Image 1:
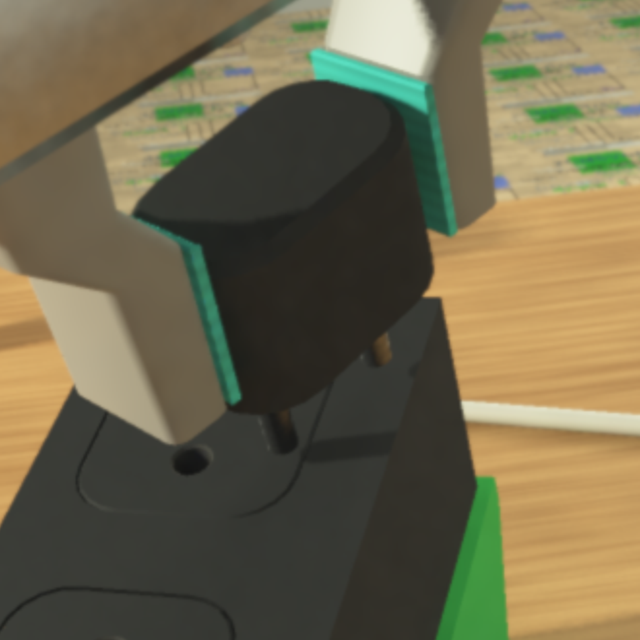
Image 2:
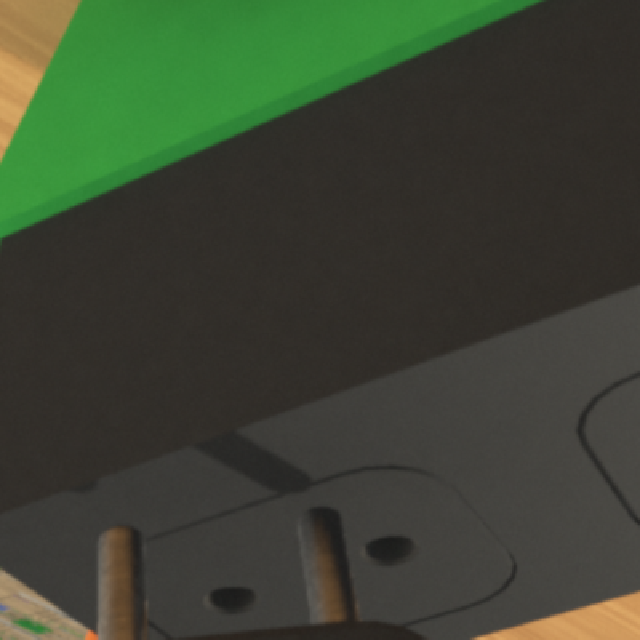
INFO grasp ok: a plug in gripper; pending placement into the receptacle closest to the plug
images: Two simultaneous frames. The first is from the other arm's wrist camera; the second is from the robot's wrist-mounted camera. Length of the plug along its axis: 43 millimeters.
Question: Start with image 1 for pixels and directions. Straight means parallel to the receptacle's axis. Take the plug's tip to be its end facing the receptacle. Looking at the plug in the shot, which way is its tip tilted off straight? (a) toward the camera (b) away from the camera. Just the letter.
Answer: b

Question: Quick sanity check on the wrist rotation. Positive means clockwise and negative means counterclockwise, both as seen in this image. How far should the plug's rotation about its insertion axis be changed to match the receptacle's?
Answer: -29°

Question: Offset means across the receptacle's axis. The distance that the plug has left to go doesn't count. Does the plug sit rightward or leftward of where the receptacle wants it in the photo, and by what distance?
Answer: Rightward, 16.3 mm

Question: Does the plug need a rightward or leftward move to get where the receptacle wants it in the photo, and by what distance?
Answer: Leftward, 16.3 mm

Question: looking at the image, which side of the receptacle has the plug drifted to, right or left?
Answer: right

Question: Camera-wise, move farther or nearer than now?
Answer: Farther

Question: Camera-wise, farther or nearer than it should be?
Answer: Nearer
